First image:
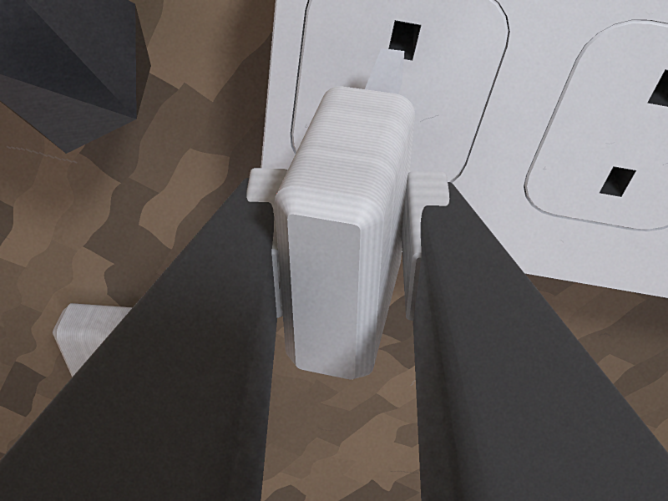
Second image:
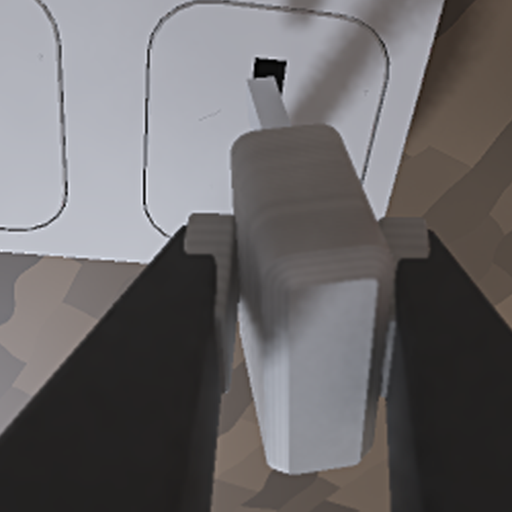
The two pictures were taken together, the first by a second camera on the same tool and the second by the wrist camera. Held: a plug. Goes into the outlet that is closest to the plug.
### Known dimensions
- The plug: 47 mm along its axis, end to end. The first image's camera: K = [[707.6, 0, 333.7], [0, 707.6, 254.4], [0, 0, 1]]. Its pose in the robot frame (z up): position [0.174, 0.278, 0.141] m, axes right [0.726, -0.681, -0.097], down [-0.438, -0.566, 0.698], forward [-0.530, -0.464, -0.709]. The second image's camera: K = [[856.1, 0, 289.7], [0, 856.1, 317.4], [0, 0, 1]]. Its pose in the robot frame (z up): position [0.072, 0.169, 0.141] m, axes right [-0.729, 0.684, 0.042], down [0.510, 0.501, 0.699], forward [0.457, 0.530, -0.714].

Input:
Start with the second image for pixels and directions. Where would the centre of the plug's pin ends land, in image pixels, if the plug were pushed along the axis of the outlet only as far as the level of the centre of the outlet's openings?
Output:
(260, 136)

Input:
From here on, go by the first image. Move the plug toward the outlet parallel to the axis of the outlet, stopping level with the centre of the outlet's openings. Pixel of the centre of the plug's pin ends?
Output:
(390, 98)

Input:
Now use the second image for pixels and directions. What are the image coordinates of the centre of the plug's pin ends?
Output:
(261, 159)

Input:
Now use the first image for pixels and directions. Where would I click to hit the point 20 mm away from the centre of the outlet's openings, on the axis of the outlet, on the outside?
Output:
(387, 156)

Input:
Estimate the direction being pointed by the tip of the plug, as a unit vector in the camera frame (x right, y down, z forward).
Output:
[0.24, -0.68, 0.69]

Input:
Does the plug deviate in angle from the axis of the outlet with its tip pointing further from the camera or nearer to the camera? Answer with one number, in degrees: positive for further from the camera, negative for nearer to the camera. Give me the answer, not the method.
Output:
0

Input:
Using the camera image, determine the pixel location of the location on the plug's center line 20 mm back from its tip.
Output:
(365, 184)

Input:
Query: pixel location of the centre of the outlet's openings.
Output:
(391, 93)

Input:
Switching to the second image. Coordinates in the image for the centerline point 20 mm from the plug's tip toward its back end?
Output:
(285, 240)

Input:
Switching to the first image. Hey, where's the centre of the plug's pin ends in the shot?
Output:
(388, 118)

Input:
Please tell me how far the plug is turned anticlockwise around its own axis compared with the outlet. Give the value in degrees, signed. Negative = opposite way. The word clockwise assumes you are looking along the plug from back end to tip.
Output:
8

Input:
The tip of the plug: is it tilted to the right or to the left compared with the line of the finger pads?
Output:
right

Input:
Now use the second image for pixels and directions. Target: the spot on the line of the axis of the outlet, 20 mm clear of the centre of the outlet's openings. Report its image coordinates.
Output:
(261, 218)

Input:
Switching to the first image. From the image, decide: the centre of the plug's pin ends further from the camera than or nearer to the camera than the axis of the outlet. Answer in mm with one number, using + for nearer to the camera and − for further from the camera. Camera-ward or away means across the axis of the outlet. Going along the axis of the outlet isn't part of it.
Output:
-1

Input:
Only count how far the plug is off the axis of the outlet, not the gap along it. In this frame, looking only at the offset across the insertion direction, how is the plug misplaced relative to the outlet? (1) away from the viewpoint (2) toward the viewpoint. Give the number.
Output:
1

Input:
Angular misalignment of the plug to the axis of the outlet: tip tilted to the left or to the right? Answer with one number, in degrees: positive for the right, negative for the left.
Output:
8

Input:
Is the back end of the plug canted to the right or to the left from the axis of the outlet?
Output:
left

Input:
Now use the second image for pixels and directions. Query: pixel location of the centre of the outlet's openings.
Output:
(259, 142)
